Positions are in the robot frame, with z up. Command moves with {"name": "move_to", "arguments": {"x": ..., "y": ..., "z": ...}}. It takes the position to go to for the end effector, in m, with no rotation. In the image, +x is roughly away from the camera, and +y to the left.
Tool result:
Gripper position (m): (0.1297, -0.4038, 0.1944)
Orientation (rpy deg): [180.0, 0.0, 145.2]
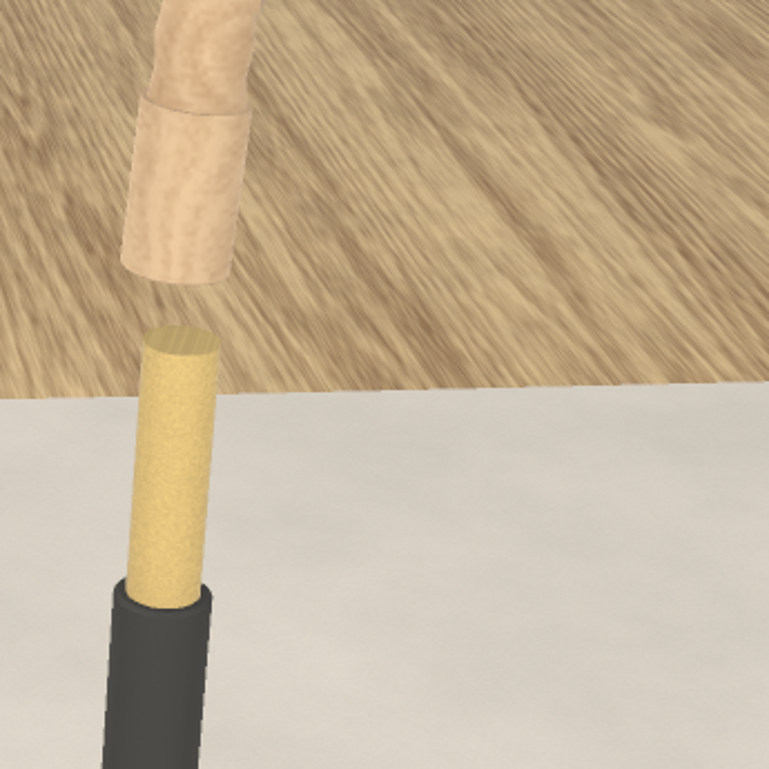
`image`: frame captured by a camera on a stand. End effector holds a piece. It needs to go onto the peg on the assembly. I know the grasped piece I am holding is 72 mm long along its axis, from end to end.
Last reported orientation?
[180.0, 0.0, 145.2]

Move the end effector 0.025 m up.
{"name": "move_to", "arguments": {"x": 0.1297, "y": -0.4038, "z": 0.2194}}
